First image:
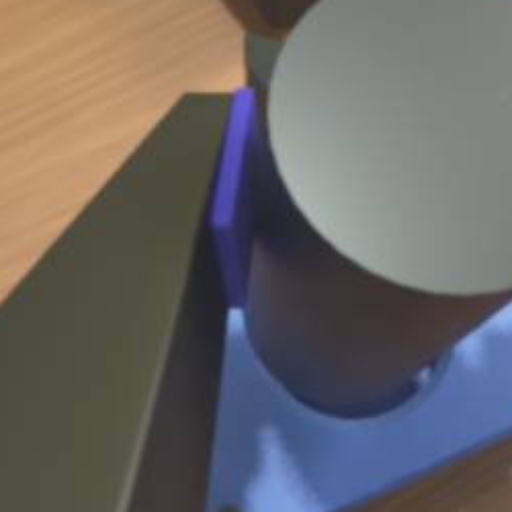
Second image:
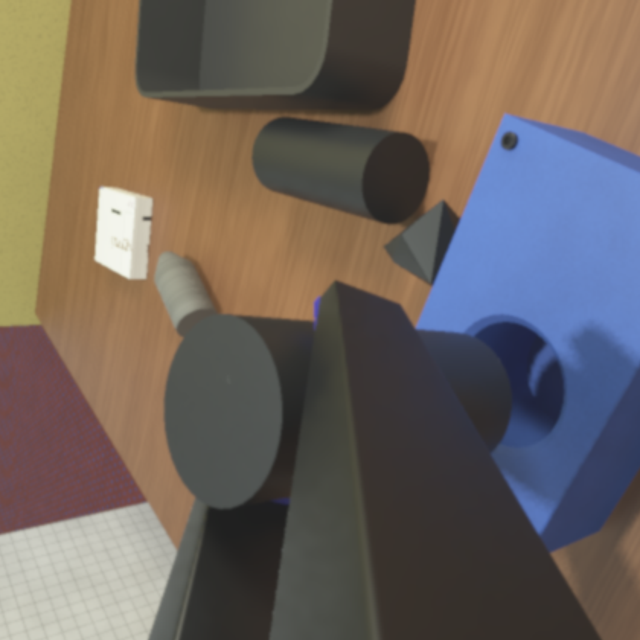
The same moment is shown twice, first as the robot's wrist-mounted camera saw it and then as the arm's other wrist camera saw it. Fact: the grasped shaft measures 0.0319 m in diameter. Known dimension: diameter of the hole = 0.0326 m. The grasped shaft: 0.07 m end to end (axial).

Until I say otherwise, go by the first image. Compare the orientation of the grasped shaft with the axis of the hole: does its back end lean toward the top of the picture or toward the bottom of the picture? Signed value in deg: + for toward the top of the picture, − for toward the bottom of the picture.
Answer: 0
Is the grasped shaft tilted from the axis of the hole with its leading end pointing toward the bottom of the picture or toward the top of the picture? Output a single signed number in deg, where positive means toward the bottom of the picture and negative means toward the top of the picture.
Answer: 0
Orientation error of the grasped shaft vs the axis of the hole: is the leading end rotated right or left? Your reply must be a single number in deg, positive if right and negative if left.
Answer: -10
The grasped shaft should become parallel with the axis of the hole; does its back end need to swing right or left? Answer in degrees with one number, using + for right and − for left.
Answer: -10
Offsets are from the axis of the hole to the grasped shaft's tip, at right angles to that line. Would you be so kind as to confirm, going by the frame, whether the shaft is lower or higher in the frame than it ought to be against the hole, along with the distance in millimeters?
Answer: Lower, 0.7 mm
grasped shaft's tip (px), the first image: (343, 301)
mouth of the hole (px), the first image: (353, 322)
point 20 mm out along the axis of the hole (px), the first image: (350, 295)
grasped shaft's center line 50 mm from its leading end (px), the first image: (405, 193)
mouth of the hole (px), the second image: (503, 385)
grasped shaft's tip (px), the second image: (451, 398)
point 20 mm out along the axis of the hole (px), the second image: (451, 393)
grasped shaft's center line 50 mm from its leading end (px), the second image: (303, 405)
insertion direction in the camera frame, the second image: [0.78, -0.02, 0.62]
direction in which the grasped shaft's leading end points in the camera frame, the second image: [0.69, 0.08, 0.72]
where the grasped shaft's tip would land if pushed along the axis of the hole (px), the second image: (501, 389)
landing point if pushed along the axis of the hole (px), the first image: (346, 326)
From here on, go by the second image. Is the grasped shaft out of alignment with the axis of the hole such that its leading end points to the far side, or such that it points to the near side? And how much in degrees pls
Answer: far side, 9°
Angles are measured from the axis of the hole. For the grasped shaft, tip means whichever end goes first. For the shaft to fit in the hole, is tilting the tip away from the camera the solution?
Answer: No
